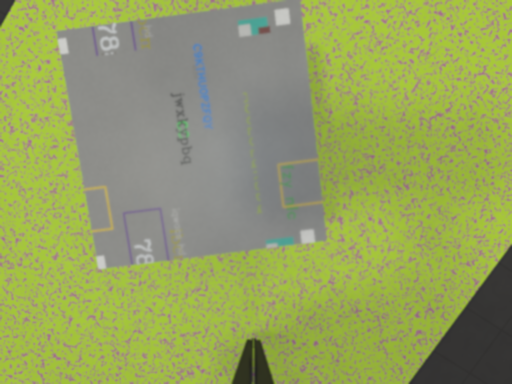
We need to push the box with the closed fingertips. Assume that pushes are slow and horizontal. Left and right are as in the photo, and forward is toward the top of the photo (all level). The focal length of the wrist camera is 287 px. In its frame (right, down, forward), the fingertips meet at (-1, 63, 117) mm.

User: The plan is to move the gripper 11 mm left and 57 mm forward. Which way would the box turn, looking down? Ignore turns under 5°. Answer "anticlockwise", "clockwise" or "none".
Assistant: none

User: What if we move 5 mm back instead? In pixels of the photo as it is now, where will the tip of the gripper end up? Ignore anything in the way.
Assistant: (253, 357)

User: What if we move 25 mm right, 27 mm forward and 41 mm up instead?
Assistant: (350, 344)

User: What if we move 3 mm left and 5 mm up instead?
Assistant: (246, 354)
